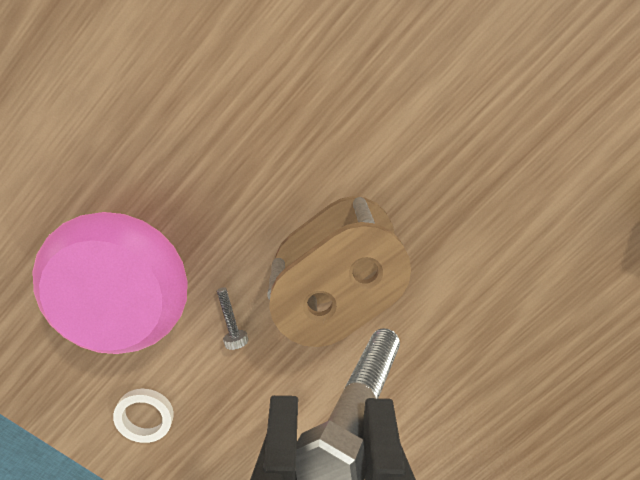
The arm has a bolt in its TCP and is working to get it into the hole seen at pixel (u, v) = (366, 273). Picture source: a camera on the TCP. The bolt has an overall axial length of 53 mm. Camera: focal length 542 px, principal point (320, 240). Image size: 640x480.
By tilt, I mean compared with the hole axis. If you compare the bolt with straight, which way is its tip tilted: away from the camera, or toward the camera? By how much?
Away from the camera, 7 degrees
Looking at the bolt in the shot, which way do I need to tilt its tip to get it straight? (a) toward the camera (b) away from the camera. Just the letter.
a
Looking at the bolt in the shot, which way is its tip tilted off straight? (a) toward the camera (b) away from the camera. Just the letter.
b
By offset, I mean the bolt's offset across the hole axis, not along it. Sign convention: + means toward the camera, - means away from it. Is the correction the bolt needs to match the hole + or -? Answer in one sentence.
The correction is +.
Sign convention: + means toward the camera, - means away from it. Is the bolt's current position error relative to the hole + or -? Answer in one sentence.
The error is -.
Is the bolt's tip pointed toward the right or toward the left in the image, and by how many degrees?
Toward the right, 20°
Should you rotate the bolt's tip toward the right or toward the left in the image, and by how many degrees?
Toward the left, 20°
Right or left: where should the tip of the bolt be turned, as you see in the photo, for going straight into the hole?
left
